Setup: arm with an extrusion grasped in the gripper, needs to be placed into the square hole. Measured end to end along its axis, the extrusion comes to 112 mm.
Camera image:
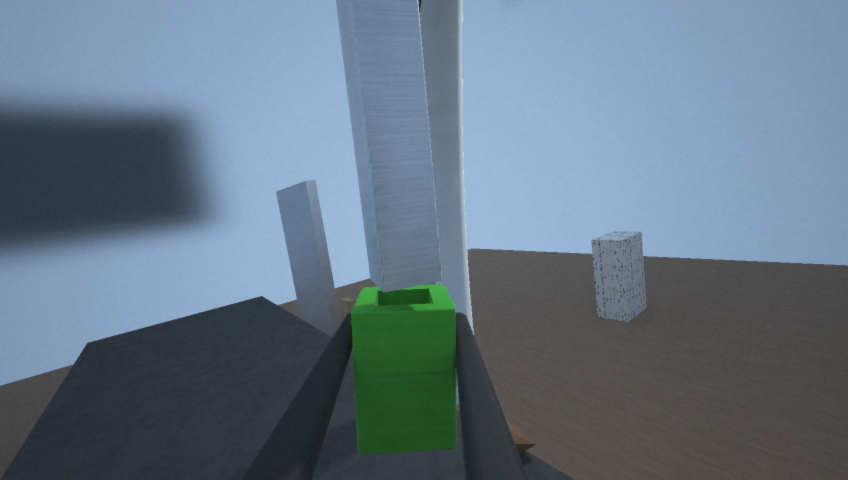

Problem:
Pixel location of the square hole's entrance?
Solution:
(403, 296)
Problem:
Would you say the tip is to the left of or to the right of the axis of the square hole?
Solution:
Right
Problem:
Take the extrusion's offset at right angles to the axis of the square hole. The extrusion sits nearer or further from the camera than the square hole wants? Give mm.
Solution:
Nearer, 10.3 mm.
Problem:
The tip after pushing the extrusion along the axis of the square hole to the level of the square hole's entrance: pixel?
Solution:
(405, 304)
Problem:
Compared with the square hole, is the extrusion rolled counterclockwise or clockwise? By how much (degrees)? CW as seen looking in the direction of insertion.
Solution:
16.9 degrees counterclockwise
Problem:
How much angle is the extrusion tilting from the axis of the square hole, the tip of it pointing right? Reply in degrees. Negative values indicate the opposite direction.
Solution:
4.2
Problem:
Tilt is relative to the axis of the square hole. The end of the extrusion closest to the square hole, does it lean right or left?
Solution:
It leans right.
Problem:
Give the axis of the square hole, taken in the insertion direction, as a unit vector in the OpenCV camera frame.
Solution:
[0.02, 0.99, 0.11]
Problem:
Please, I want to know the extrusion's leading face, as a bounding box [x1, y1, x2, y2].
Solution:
[369, 267, 443, 292]
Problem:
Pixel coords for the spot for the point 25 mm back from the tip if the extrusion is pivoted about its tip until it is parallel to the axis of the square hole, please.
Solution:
(402, 203)
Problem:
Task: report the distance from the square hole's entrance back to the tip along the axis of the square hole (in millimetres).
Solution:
9.0
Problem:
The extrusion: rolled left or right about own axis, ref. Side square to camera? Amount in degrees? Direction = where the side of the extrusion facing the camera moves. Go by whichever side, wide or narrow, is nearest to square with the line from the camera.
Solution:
15.7 degrees right
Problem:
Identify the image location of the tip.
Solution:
(404, 278)
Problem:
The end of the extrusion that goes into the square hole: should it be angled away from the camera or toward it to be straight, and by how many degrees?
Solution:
Toward the camera, 3.3°
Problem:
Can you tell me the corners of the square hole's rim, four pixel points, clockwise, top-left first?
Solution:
(377, 290), (428, 288), (433, 303), (373, 305)
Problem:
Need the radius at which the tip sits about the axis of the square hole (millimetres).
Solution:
10.3
